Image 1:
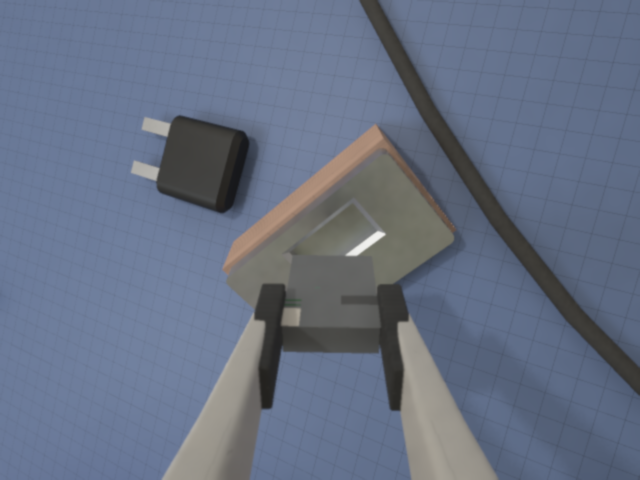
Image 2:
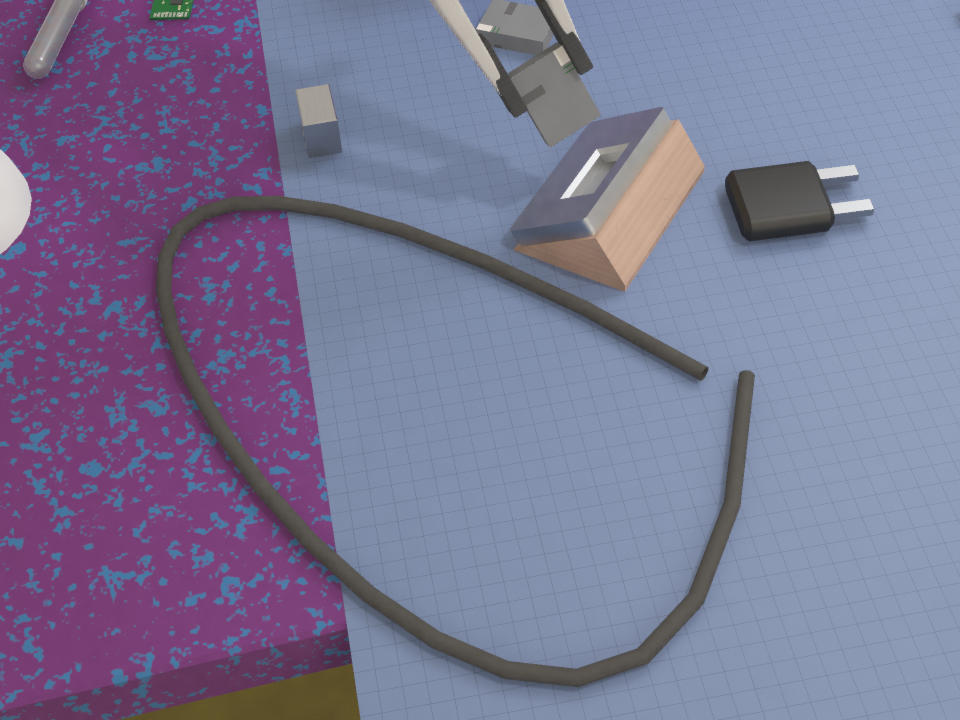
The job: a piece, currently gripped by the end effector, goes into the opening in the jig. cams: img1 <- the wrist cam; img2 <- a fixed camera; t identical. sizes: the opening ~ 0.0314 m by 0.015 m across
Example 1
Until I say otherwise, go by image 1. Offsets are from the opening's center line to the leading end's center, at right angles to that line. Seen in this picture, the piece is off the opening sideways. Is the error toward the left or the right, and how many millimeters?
Toward the left, 0.6 mm
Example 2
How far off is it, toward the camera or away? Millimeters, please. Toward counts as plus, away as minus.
+3.1 mm
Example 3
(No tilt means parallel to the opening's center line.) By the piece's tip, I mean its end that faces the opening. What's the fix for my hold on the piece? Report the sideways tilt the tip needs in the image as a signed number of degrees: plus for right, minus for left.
-1.8°
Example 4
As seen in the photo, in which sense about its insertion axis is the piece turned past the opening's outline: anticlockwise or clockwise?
clockwise
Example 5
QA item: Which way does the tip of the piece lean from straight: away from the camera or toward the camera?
The tip leans 4.2° toward the camera.
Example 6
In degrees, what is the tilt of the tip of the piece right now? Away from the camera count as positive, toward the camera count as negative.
-4.2°
